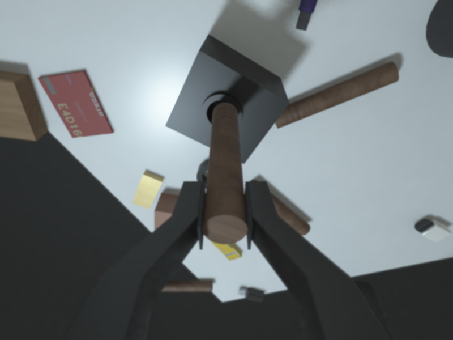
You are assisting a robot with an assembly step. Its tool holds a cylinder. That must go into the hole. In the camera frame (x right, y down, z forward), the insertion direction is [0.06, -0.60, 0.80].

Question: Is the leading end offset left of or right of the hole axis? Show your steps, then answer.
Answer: Leading end at (225, 114), hole at (221, 114)
Gap along the axis ≈ 4.6 mm
Pushed straight in, it lands at (225, 111)
Its miss has a component of 3.8 px right
Scale that way ≈ 1.38 px/mm
Offset = 3.8 / 1.38 = 2.8 mm
So: right

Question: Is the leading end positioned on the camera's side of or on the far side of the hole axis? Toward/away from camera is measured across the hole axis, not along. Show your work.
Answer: Leading end at (225, 114), hole at (221, 114)
Gap along the axis ≈ 4.6 mm
Pushed straight in, it lands at (225, 111)
Its miss has a component of 3.5 px towards the camera
Scale that way ≈ 1.27 px/mm
Offset = 3.5 / 1.27 = 2.8 mm
So: camera's side
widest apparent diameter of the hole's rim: 30 px
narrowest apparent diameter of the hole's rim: 27 px
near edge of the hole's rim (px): (223, 100)
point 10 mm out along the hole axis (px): (220, 120)
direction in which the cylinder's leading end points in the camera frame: [0.00, -0.61, 0.80]
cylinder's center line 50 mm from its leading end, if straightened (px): (220, 153)
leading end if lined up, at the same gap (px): (220, 117)
